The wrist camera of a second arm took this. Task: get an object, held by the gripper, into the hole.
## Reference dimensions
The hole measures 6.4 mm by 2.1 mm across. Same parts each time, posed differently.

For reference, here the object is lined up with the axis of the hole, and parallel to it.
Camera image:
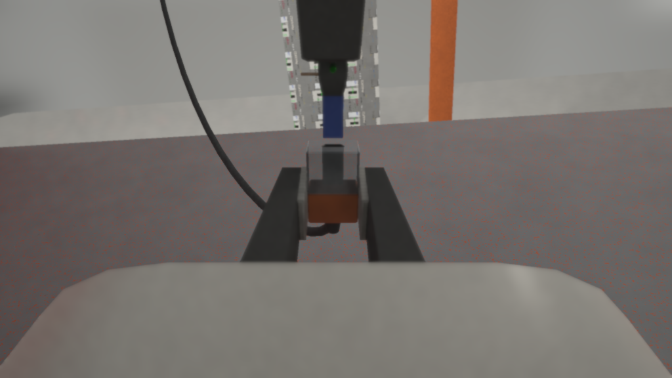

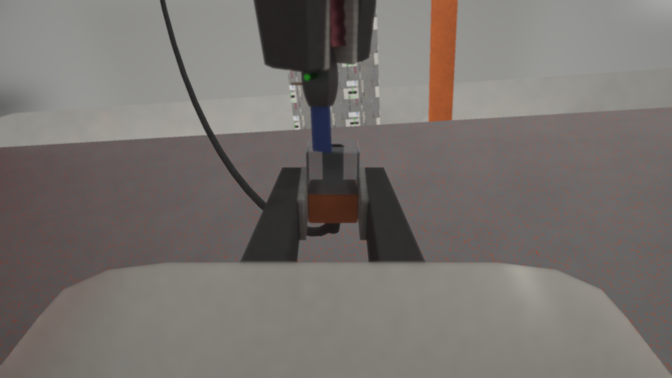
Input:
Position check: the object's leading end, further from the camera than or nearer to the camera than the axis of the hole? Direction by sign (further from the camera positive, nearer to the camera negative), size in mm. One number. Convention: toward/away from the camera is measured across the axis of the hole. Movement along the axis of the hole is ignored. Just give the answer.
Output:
-8.0
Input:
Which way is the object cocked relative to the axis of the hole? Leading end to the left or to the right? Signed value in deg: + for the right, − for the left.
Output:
2

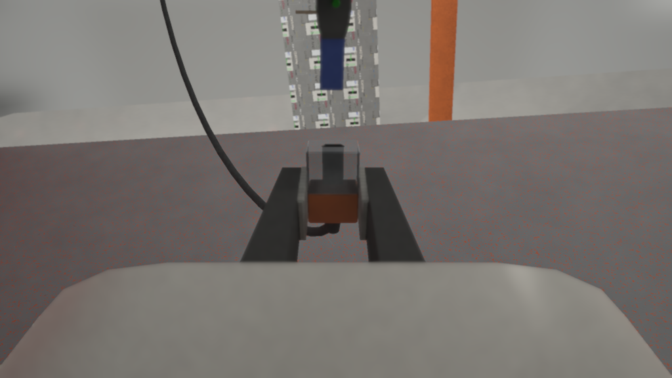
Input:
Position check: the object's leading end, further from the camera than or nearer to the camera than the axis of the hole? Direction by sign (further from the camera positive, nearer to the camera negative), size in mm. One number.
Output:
-8.2
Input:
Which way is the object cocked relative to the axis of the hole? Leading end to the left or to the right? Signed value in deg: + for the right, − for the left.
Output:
-1

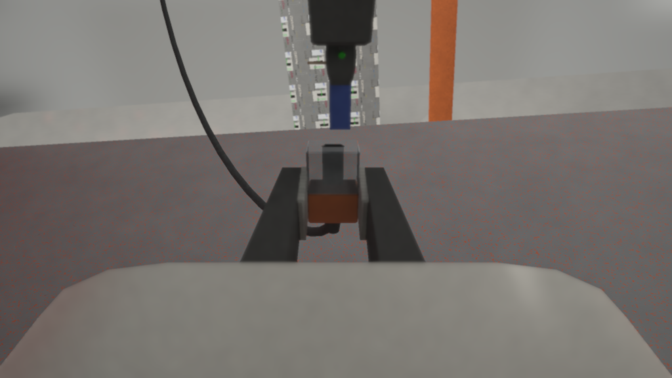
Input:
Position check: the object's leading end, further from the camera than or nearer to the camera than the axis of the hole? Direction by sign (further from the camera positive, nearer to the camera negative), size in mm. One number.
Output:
-2.3
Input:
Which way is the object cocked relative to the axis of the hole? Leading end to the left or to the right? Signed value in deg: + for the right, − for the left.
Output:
0

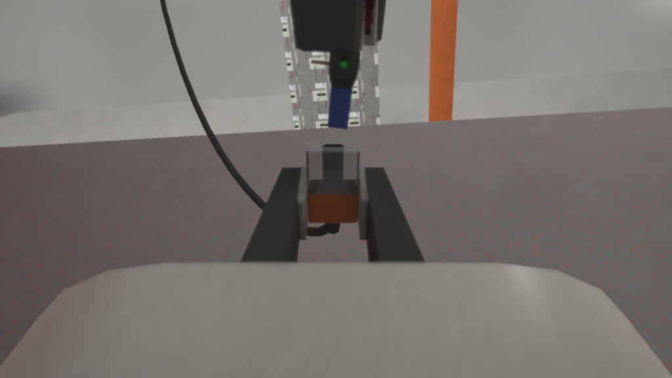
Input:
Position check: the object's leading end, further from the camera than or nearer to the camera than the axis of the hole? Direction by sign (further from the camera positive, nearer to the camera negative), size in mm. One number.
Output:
0.1
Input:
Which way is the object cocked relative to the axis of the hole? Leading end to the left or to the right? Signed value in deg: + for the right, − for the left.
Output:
-5

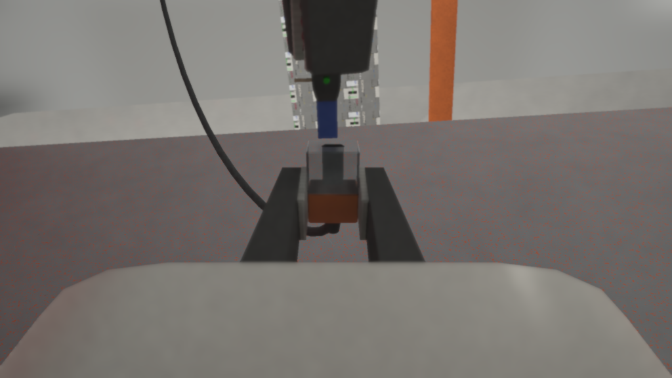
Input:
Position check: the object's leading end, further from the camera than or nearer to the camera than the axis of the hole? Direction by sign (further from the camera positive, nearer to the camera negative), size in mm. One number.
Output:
3.5
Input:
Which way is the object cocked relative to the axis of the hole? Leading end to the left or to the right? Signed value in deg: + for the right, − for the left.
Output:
1
